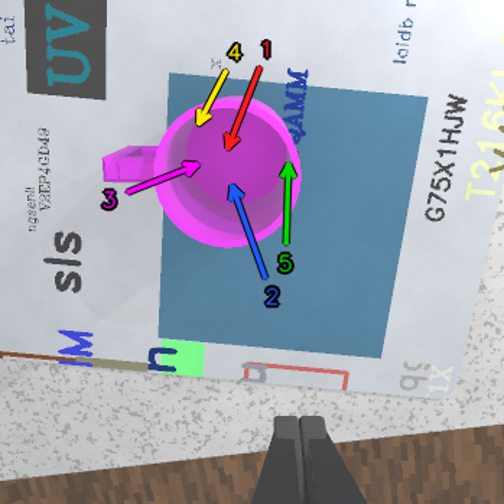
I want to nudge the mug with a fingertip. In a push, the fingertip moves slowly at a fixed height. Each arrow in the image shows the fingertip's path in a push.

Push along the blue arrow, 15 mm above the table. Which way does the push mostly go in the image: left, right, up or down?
up

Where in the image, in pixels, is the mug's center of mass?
(221, 161)

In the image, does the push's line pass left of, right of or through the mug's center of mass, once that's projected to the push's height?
Through it

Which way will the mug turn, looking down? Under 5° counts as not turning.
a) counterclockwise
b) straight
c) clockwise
b
